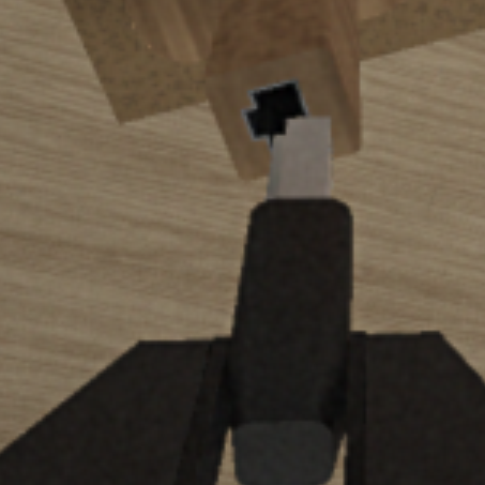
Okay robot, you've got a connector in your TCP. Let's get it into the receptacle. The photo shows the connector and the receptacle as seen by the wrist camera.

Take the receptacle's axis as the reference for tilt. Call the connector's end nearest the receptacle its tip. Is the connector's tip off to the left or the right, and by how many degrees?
The right, 2°
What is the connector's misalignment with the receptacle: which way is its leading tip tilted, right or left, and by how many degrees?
Right, 2 degrees
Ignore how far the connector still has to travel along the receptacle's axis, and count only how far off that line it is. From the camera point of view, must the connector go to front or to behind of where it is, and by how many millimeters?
To behind, 2.8 mm
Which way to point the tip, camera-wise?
Away from the camera.
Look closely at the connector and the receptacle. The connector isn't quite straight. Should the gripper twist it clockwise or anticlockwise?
anticlockwise
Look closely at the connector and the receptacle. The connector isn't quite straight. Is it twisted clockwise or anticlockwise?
clockwise
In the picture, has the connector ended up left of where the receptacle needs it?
No
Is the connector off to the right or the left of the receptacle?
It's off to the right.
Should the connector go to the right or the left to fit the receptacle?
It should go to the left.
